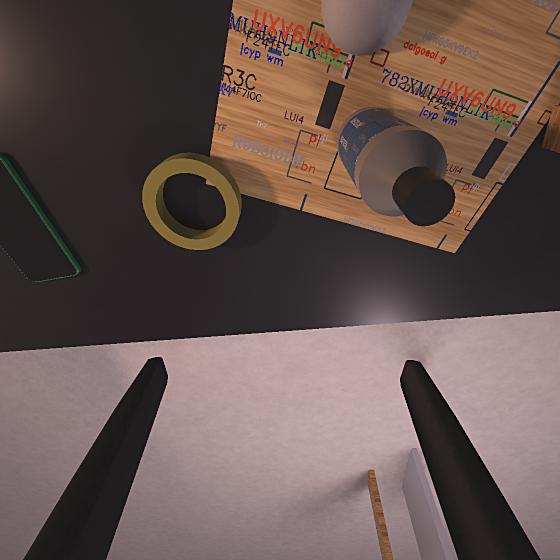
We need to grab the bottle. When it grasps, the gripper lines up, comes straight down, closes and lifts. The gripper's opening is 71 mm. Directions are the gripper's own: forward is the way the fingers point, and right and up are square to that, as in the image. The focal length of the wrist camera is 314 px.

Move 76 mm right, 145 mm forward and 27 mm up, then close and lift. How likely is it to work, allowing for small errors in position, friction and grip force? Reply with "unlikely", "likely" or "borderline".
unlikely
